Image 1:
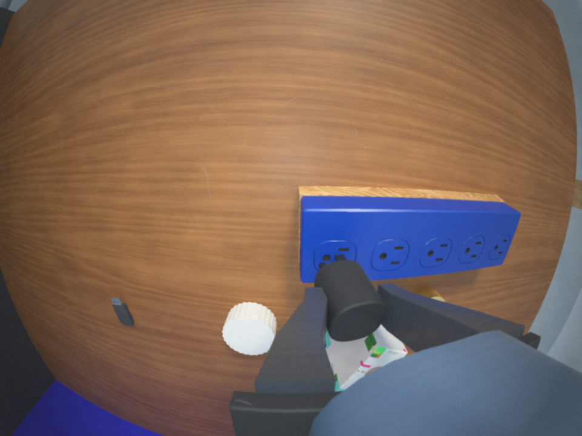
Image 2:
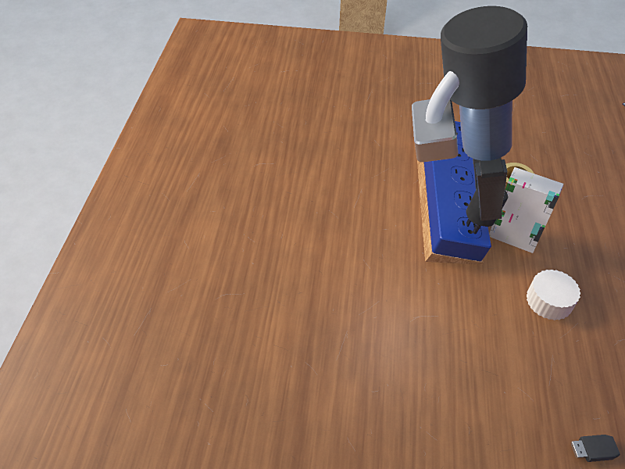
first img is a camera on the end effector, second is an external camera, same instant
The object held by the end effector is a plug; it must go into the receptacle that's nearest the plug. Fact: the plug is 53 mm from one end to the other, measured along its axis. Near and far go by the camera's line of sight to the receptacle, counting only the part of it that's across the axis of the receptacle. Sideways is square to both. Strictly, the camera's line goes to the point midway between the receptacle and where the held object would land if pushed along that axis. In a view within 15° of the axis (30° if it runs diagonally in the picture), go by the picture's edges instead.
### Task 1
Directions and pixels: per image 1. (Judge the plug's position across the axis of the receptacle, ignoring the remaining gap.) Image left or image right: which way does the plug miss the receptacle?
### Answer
Image left
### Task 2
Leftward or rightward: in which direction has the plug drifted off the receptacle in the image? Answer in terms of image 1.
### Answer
Leftward
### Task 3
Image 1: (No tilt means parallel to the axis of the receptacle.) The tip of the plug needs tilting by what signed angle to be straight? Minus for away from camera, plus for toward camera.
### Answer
-3°
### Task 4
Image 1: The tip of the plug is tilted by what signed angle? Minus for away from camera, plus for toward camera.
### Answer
+3°
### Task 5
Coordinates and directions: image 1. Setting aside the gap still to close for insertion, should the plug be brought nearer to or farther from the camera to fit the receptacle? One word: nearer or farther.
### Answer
nearer
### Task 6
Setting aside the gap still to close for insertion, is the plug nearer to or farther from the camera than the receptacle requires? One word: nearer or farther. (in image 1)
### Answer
farther
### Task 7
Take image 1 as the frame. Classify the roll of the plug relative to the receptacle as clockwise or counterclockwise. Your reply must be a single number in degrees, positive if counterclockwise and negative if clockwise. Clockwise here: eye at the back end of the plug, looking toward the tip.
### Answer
0
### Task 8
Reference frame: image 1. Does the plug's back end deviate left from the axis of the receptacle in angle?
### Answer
No
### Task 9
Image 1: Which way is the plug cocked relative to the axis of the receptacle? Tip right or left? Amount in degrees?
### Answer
8° left
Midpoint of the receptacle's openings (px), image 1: (335,257)
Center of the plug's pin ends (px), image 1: (330,263)
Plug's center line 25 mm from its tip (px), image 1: (341,288)
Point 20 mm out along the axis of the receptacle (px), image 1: (340,276)
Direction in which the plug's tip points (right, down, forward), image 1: [-0.13, -0.42, 0.90]
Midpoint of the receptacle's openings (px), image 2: (469,227)
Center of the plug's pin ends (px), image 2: (473,229)
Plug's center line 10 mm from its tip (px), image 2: (477,222)
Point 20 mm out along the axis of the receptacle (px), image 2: (477,215)
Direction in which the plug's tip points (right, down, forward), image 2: [-0.21, 0.73, 0.65]
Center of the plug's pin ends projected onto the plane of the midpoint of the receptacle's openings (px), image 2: (472,230)
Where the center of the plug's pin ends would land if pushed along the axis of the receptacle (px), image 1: (329,261)
